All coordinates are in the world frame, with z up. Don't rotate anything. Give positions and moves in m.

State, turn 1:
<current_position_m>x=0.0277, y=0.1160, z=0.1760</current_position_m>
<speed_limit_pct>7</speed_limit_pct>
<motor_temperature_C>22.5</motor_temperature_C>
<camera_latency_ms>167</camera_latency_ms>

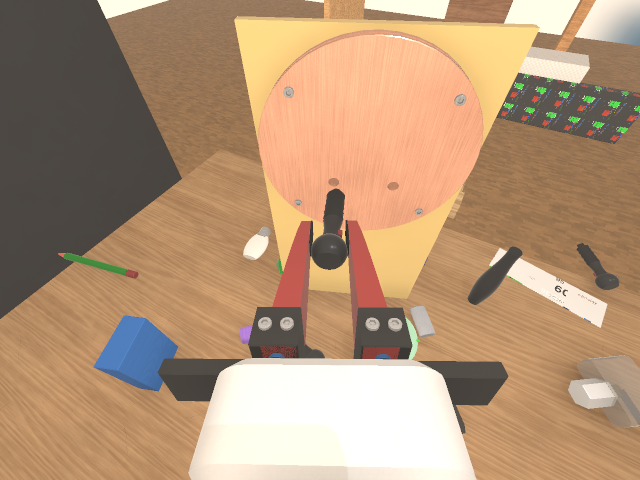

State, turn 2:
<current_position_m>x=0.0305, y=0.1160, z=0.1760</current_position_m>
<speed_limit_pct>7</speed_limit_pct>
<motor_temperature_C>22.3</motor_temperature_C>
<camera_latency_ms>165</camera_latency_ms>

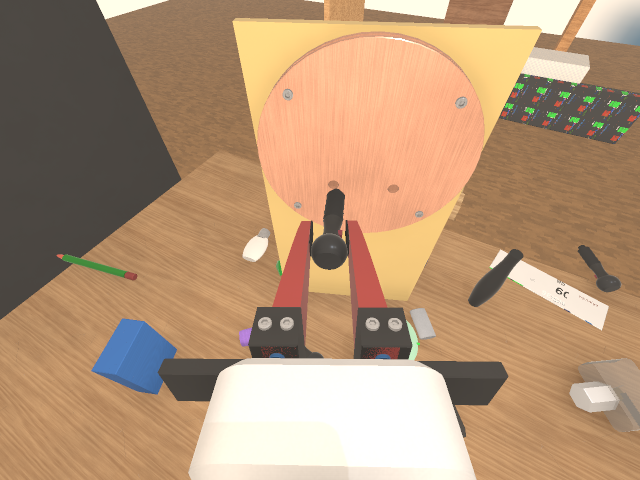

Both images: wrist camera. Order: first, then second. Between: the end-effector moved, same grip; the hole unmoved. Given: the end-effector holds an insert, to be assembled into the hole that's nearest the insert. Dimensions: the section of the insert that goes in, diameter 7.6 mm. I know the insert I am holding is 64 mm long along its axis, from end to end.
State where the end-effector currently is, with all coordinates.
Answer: x=0.0305, y=0.1160, z=0.1760
